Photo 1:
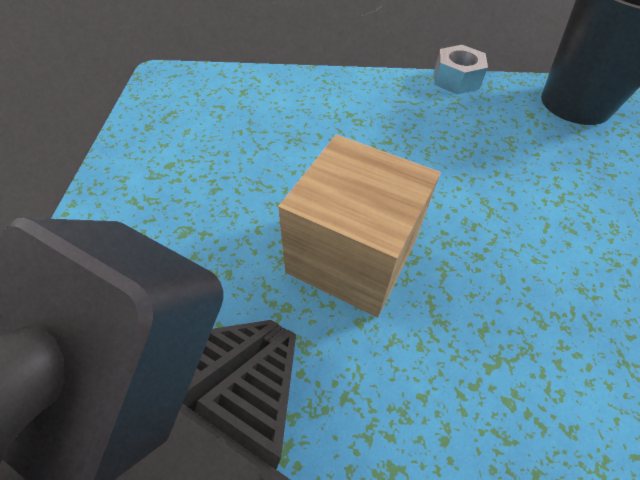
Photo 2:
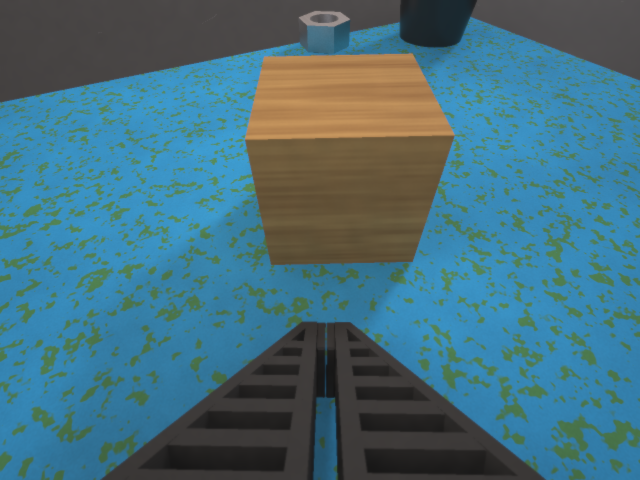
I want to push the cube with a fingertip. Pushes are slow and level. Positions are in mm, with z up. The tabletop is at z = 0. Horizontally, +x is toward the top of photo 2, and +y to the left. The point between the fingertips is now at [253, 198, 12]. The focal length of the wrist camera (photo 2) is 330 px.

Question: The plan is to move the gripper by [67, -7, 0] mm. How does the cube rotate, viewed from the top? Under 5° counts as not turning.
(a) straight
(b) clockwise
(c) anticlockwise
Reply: a

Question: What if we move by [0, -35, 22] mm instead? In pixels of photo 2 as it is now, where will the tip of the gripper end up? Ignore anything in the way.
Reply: [463, 308]
